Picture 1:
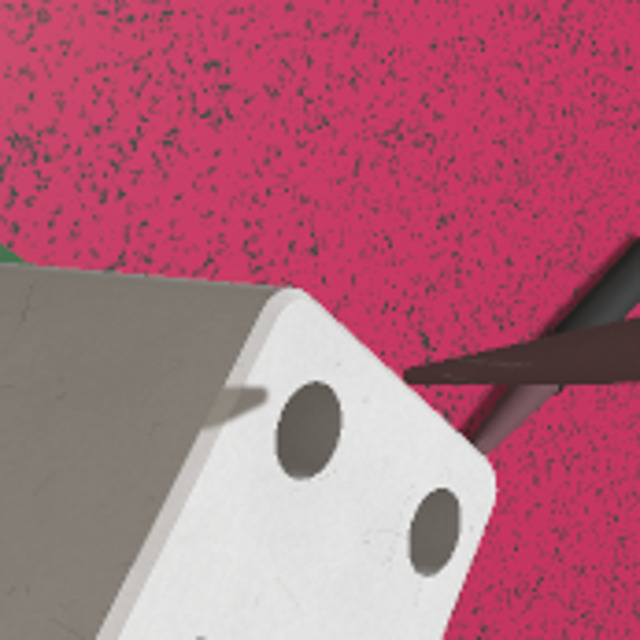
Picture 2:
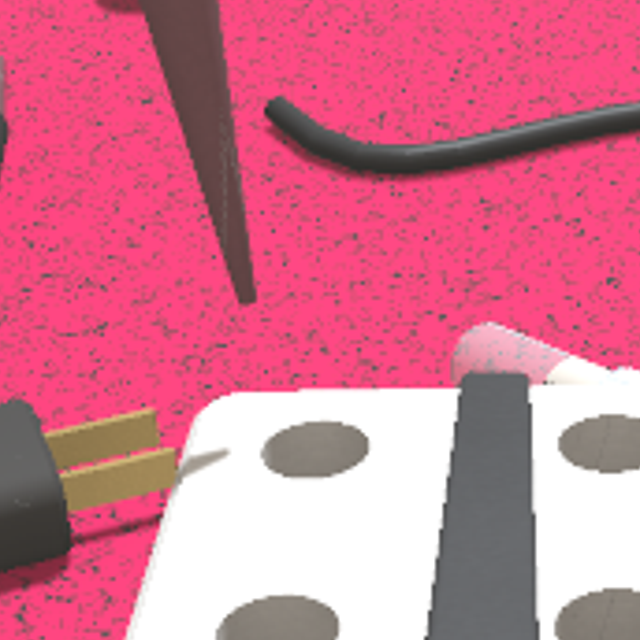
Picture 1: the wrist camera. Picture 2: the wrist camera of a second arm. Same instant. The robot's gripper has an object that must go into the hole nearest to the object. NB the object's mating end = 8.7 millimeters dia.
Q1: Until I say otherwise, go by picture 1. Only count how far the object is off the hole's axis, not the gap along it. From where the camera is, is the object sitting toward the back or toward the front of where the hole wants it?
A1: front

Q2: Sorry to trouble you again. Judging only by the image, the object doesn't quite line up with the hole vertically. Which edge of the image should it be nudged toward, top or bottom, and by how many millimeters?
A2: Bottom, 7 mm

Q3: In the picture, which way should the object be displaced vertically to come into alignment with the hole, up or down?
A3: Down

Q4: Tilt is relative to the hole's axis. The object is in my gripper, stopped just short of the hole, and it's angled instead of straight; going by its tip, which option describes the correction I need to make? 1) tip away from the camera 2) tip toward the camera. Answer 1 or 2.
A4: 2

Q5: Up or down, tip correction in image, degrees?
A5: Up 10°

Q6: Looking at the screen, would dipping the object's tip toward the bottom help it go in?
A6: No

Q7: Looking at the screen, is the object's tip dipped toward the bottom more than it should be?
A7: Yes
